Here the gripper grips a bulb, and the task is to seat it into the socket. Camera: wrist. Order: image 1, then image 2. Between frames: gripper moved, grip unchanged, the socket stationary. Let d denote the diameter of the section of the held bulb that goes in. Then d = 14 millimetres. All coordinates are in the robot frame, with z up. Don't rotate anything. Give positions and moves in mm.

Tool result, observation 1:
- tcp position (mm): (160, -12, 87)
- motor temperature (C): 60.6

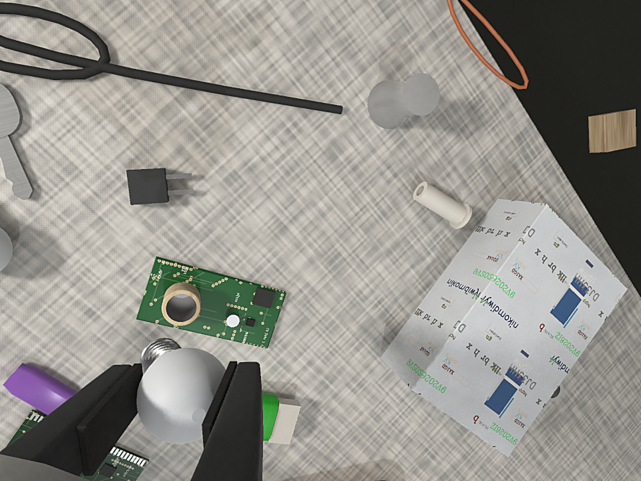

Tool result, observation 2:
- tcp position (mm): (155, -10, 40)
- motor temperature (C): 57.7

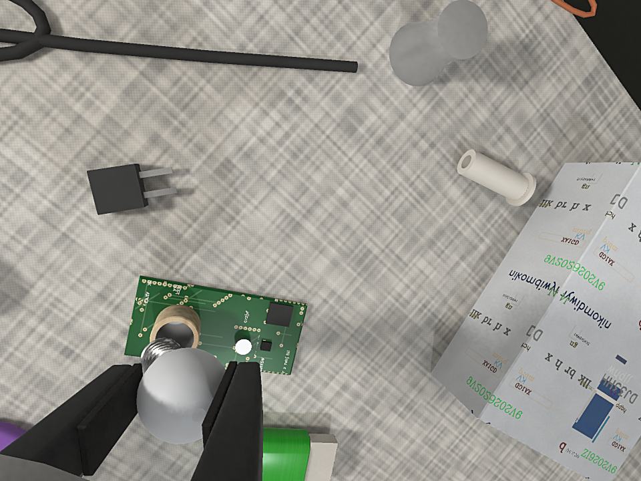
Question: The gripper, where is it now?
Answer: (155, -10, 40)
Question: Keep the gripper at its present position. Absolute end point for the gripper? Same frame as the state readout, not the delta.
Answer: (155, -10, 40)
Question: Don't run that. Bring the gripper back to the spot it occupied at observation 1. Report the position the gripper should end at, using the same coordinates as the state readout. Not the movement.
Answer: (160, -12, 87)
